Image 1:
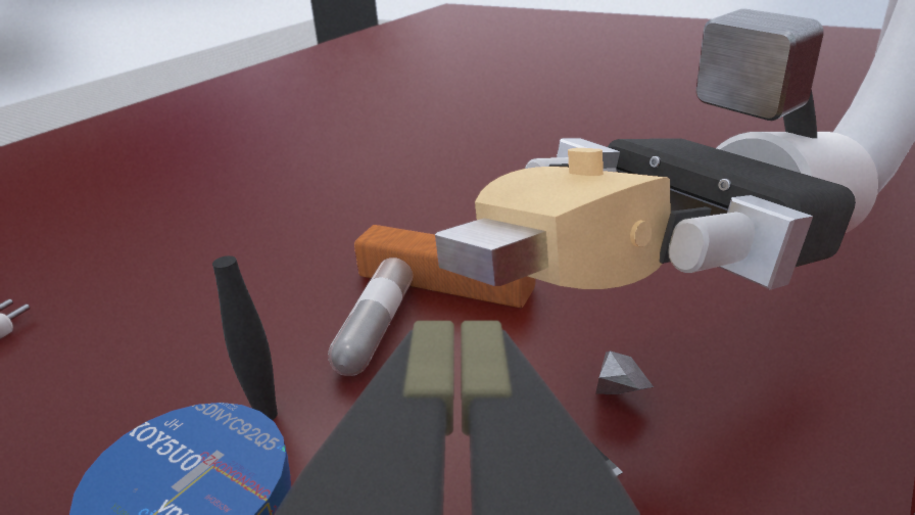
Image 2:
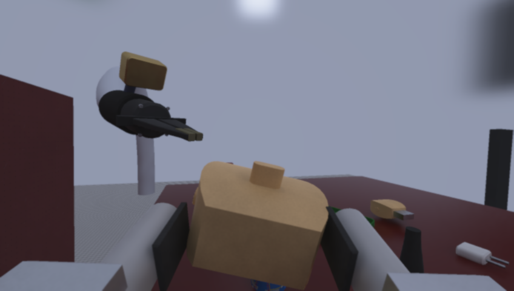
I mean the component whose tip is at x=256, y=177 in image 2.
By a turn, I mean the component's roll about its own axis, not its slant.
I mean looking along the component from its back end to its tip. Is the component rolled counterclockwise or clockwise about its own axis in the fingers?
Clockwise
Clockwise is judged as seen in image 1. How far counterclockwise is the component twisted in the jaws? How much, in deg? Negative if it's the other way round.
12
